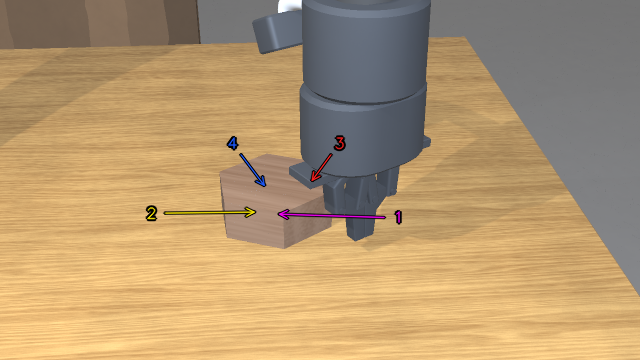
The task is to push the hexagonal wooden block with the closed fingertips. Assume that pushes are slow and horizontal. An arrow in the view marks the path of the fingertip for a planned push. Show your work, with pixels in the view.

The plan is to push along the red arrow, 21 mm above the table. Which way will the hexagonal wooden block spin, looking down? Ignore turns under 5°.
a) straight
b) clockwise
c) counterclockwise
Center of mass: (275, 198)
Path: (330, 154) to (312, 180)
Looking along the push, its line passes 20 mm left of the center of mass.
Pushing on the left turns it clockwise.
Answer: b
